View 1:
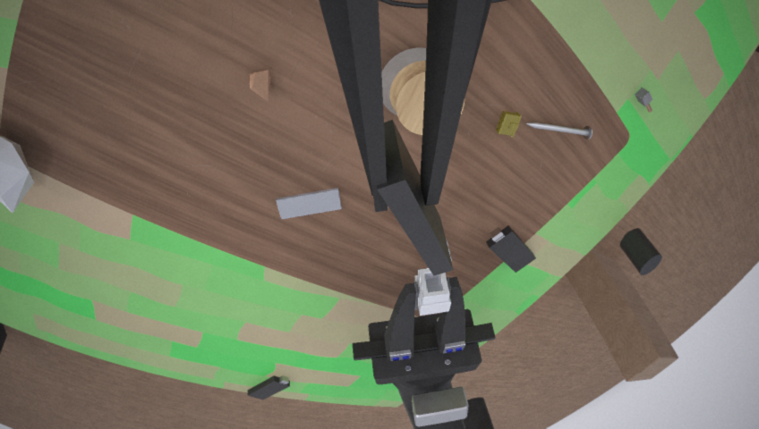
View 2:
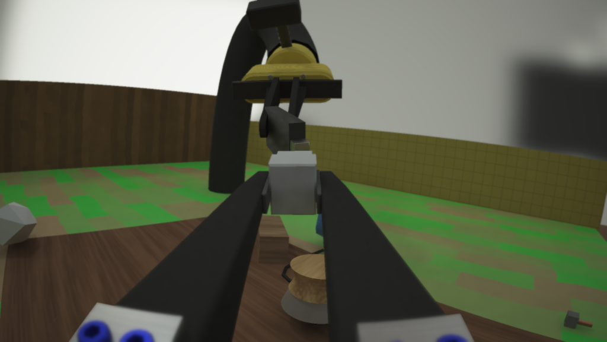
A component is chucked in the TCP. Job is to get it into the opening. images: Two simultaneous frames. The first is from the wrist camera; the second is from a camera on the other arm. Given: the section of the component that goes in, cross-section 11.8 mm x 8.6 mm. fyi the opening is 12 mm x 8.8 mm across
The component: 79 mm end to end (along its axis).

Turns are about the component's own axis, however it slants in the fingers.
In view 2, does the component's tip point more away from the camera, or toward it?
Toward
